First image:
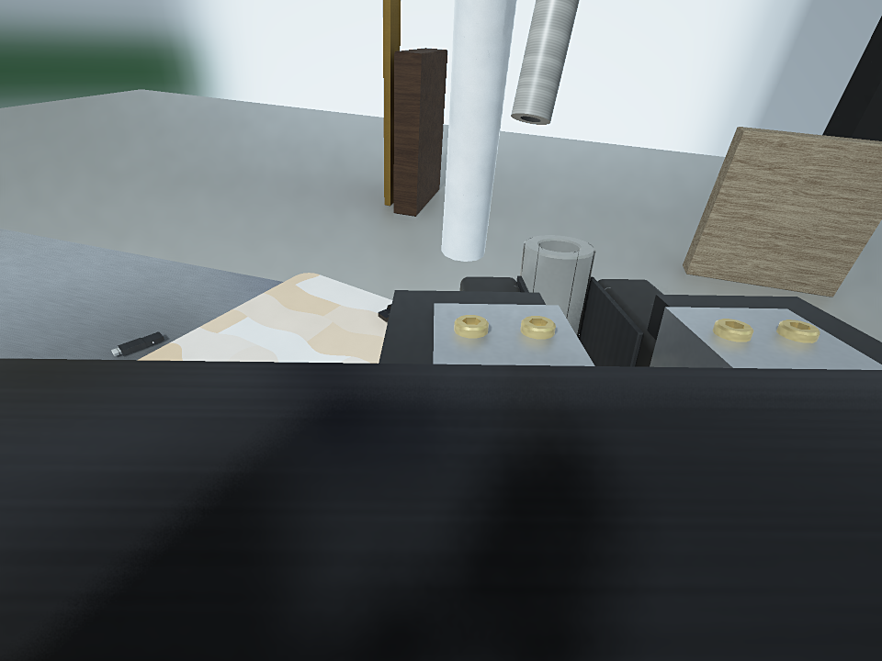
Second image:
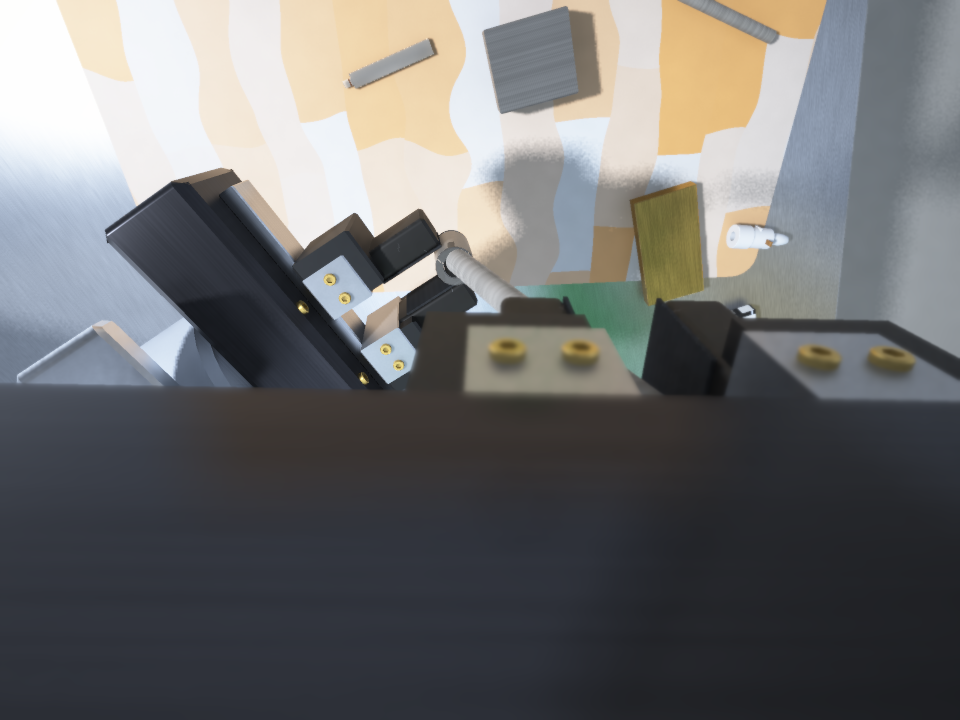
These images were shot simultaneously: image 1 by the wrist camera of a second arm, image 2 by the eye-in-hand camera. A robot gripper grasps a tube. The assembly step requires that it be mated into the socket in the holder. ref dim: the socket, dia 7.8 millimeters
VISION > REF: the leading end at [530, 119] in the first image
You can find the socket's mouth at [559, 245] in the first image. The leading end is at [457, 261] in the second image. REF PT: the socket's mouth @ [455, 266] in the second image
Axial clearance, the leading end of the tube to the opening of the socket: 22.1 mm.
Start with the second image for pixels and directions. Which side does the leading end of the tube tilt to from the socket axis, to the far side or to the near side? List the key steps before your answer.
Leading end at [457, 261]
30 mm back along its center line: [500, 294]
If it were straight, that would be at [465, 295]
The difference has a component of 8.2 px to the far side
At about 3.77 px/mm, that's 8.2 / 3.77 = 2.2 mm
Its rear end leans asin(2.2 / 30) = 4° that way, so its leading end points to the near side
So: near side
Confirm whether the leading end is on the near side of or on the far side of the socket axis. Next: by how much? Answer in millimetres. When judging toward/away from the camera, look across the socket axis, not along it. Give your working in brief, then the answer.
The second image: leading end at [457, 261], socket at [455, 266]
The first image: leading end at [530, 119], socket at [559, 245]
Let g be the gap along the axis, d the offset away from the second image's camera, and s the offset to the right in the second image
s ≈ 1.0 mm
In the second image it looks -1.6 mm out along the axis: 0.3 g + 0.95 d - 0.01 s = -1.6
In the first image it looks 21.6 mm out along the axis: 0.95 g - 0.02 d + 0.3 s = 21.6
Solving: g = 22.2 mm, d = -8.7 mm
So: 8.7 mm to the near side
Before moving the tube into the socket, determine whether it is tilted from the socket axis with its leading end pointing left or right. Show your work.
Leading end at [457, 261]
30 mm back along its center line: [500, 294]
If it were straight, that would be at [465, 295]
The difference has a component of 34.7 px right
At about 4.01 px/mm, that's 34.7 / 4.01 = 8.7 mm
Its rear end leans asin(8.7 / 30) = 17° that way, so its leading end points left
So: left
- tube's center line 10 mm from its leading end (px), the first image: [544, 59]
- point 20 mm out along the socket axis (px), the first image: [576, 135]
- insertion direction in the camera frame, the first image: [-0.03, 0.88, 0.47]
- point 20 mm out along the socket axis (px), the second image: [459, 285]
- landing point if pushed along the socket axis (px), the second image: [453, 242]
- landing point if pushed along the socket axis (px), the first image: [517, 238]
